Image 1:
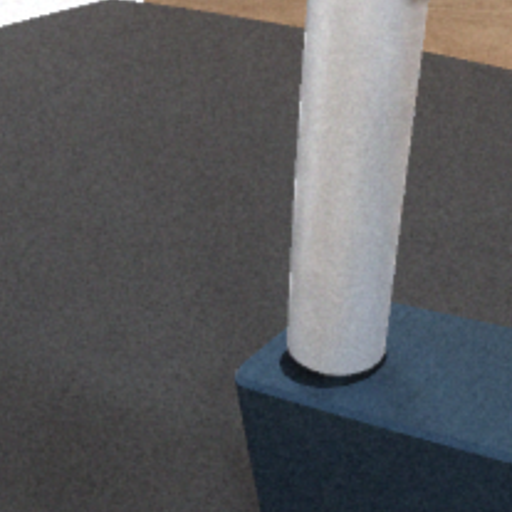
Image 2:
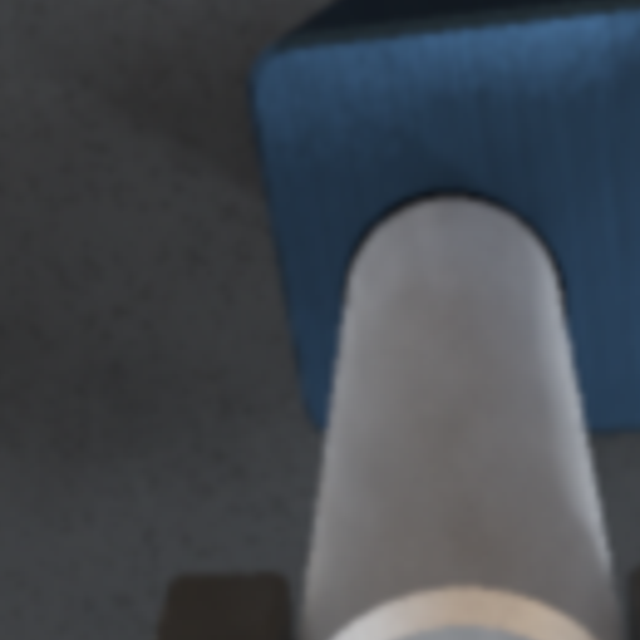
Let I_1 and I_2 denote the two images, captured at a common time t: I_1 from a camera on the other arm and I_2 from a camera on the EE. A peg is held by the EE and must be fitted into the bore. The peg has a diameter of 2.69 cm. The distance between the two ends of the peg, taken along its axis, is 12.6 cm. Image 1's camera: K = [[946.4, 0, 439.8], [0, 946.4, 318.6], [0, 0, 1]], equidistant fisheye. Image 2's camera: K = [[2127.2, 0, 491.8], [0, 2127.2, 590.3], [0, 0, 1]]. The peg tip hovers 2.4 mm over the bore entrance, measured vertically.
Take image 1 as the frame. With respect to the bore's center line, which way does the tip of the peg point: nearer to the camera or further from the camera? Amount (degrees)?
further, 7.0 degrees
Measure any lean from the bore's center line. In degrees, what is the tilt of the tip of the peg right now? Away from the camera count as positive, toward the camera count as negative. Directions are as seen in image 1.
+7.0°
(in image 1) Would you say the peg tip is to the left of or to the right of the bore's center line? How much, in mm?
right, 1 mm
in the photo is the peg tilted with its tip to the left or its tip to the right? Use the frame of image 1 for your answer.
left
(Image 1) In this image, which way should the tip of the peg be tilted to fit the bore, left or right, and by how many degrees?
Right, 8.7 degrees
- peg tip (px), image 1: (335, 348)
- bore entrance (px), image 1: (333, 357)
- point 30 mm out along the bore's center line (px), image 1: (322, 259)
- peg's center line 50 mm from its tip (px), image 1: (349, 187)
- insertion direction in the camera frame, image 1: [0.04, 0.87, 0.50]
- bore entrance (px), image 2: (454, 301)
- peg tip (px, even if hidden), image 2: (452, 299)
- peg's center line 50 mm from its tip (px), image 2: (455, 428)
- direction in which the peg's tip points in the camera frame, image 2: [-0.02, -0.40, 0.92]
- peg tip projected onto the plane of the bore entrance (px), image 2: (456, 293)
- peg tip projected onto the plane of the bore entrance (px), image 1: (336, 356)
